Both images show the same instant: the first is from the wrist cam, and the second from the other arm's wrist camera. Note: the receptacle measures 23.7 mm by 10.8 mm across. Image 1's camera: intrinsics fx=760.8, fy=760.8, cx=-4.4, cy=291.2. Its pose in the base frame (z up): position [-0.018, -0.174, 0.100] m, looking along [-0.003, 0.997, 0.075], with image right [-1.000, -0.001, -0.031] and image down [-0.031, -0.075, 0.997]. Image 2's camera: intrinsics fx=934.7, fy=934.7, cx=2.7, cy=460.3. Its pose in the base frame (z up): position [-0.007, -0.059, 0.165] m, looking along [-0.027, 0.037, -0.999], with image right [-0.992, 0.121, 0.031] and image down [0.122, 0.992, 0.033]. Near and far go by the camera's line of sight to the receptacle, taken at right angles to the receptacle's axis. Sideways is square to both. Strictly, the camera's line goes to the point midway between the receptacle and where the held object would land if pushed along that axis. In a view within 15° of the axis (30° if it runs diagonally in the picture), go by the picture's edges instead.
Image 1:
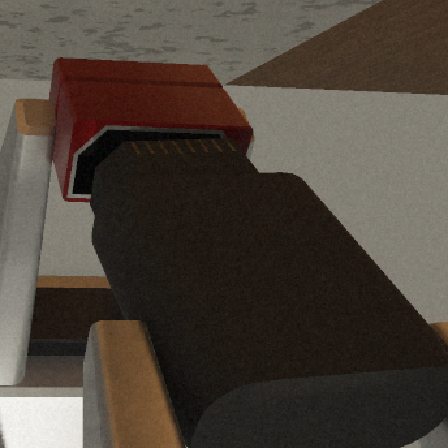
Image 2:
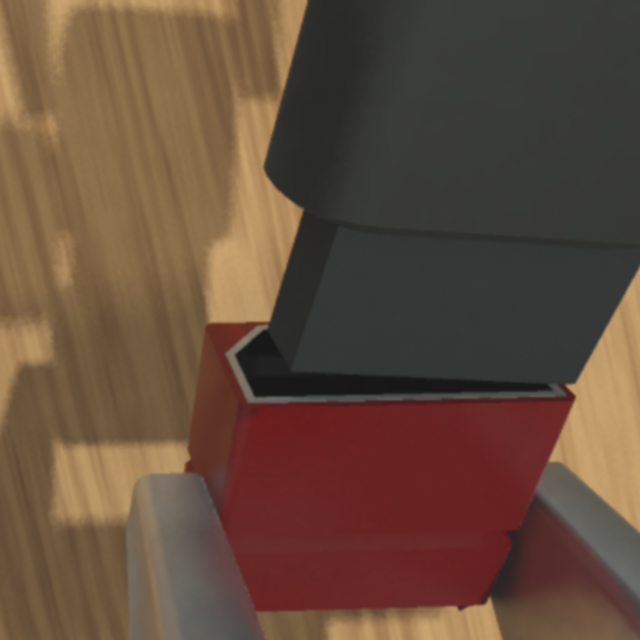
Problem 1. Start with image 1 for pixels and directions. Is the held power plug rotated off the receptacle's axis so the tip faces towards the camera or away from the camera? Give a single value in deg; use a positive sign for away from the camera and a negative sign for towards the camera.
-4
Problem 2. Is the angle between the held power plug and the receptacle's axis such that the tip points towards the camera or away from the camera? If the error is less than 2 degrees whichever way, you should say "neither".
towards
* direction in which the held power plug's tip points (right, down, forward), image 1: [-0.16, -0.64, 0.75]
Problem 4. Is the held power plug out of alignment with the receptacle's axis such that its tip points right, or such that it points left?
left
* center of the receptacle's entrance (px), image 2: (379, 359)
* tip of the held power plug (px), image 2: (407, 345)
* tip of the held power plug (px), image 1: (170, 170)
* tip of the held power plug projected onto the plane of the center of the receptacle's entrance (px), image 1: (168, 166)
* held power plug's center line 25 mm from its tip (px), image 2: (543, 13)
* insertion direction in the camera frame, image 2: [0.00, 0.80, 0.60]
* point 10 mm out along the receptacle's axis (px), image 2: (411, 244)
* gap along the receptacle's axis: 1 mm
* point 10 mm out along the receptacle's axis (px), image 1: (172, 201)
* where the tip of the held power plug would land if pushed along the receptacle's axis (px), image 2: (402, 359)
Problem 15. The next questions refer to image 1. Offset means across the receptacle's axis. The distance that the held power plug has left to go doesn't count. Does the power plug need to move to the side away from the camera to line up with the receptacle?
No
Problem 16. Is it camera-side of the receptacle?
No.
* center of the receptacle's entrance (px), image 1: (155, 165)
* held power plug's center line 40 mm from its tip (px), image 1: (293, 365)
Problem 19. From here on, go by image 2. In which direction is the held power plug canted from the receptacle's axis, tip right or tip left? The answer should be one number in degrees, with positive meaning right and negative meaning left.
-5
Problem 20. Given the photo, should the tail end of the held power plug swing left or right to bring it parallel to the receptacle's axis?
left
